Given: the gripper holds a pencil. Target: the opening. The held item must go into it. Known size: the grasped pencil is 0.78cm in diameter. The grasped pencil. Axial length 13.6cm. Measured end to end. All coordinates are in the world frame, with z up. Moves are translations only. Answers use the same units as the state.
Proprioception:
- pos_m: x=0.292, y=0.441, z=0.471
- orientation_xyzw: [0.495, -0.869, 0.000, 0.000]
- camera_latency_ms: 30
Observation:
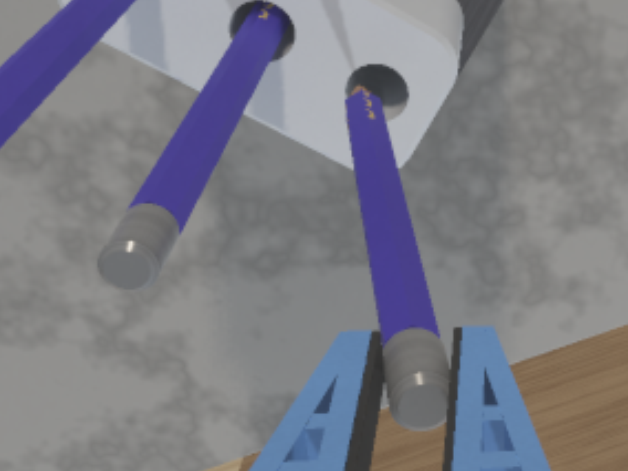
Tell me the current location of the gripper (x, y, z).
x=0.292, y=0.441, z=0.471
